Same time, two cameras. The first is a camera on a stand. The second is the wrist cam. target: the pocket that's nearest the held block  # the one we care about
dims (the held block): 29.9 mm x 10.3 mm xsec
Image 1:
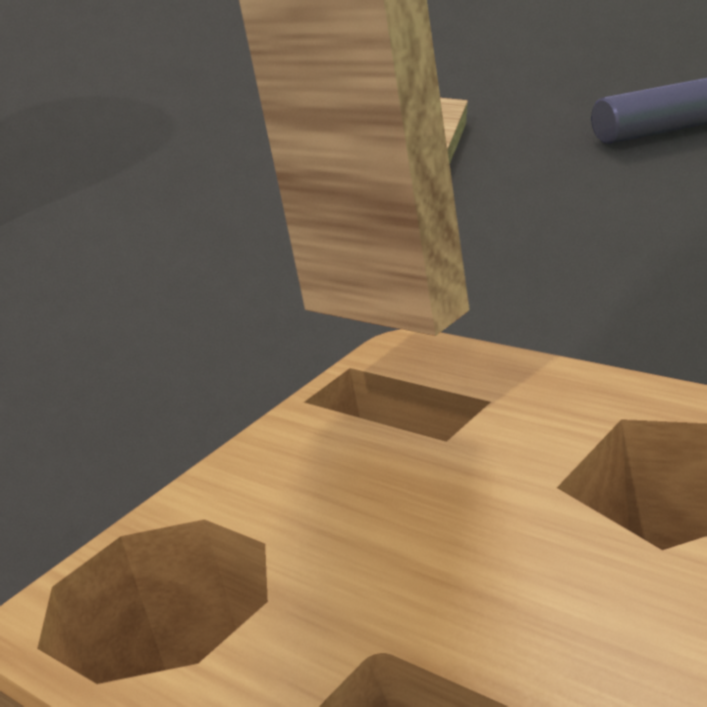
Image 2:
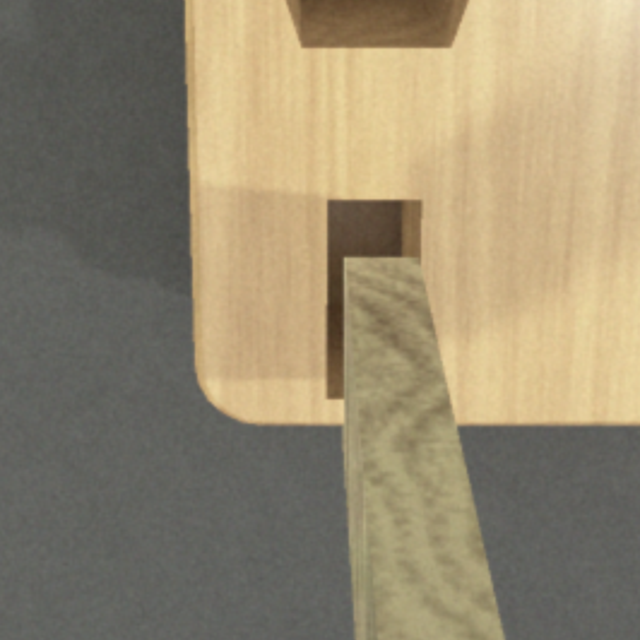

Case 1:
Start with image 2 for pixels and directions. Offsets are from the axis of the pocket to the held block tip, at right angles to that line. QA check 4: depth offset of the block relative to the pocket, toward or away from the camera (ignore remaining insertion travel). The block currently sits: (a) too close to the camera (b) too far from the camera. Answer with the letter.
a
